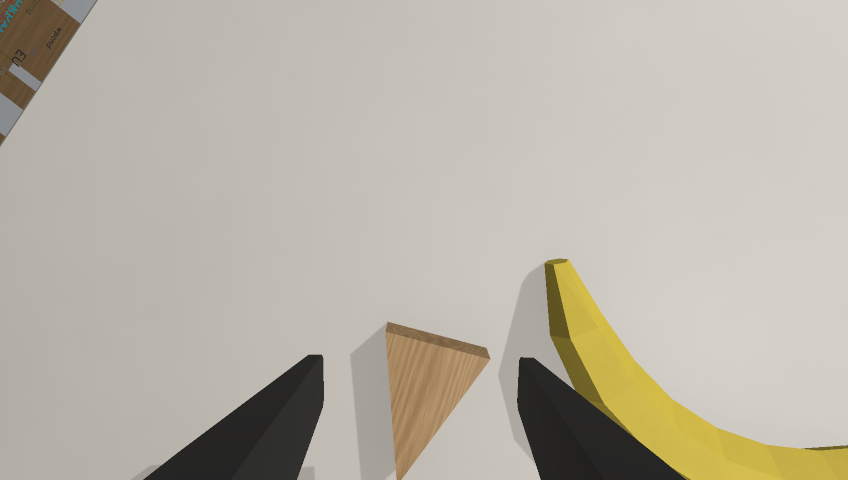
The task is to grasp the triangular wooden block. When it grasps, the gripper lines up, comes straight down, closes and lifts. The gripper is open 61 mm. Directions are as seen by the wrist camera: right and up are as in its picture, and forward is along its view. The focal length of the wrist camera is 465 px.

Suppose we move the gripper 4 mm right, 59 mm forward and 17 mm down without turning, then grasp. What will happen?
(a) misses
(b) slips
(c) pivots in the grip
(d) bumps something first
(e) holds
e

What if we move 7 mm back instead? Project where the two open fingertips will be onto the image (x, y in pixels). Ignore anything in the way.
[318, 385] and [521, 387]

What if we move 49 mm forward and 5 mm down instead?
[348, 355] and [494, 357]

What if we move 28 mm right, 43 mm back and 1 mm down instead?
[408, 440] and [683, 444]

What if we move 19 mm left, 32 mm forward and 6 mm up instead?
[292, 338] and [451, 340]
